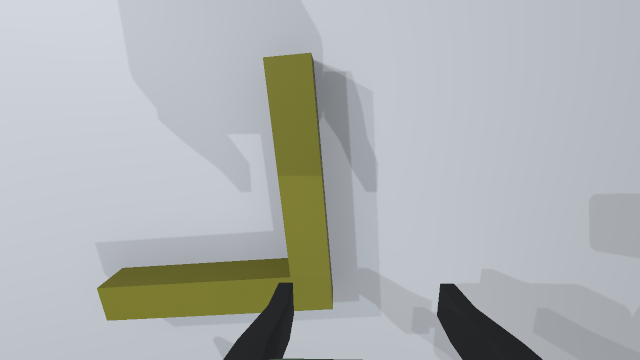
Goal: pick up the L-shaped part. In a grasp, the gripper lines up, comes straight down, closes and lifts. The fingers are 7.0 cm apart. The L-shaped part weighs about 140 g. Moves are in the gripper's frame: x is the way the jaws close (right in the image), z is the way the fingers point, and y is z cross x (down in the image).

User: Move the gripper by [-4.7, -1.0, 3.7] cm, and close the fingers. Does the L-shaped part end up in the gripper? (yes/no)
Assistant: yes

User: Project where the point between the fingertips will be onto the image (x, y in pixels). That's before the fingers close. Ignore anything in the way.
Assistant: [280, 244]
